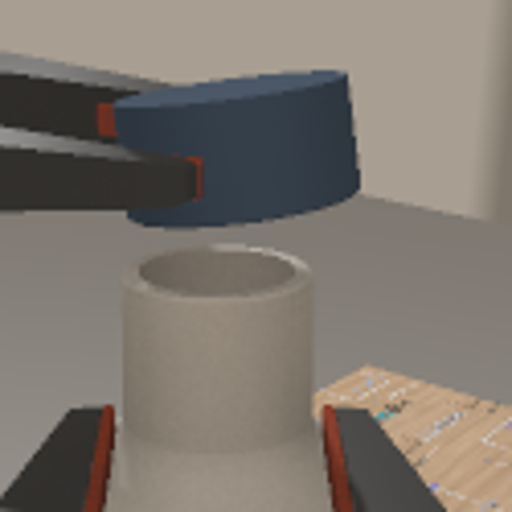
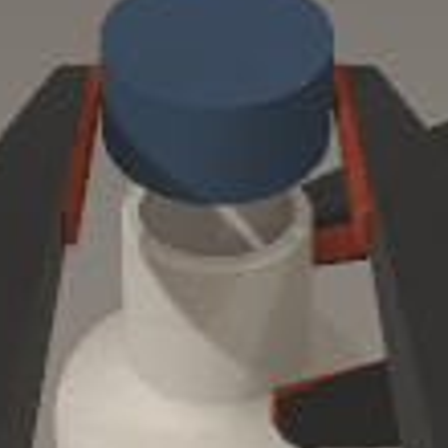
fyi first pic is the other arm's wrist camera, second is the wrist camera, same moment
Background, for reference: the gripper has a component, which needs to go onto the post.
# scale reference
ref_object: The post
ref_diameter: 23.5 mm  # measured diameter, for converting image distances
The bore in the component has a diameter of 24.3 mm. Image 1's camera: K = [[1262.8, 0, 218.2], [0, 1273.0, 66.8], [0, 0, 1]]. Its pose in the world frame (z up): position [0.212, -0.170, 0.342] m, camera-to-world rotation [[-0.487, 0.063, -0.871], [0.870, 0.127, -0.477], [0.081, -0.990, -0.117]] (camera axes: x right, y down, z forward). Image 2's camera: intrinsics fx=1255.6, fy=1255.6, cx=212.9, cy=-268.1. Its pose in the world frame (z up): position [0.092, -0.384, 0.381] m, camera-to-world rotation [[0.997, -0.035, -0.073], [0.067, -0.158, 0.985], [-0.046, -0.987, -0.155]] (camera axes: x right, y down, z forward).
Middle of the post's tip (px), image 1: [217, 270]
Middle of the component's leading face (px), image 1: [244, 201]
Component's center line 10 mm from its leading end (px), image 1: [233, 119]
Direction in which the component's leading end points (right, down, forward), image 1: [0.13, 0.99, 0.07]
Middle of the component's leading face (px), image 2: [216, 127]
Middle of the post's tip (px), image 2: [216, 207]
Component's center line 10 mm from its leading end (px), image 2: [216, 59]
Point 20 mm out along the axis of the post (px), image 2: [216, 59]
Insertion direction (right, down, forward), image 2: [0.00, 0.97, 0.23]
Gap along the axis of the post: 8.9 mm
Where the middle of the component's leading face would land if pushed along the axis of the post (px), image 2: [216, 190]
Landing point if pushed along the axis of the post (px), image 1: [244, 273]

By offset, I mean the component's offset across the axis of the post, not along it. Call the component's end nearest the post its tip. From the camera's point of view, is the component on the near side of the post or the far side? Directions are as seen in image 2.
The far side.

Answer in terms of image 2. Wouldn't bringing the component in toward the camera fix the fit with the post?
Yes

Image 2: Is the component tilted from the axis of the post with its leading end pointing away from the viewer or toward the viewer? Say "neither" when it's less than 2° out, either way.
Away

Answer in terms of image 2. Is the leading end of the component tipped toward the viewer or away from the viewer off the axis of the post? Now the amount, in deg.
8° away

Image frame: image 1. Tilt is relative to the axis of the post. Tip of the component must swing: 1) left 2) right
1

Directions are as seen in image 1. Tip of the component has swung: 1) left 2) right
2
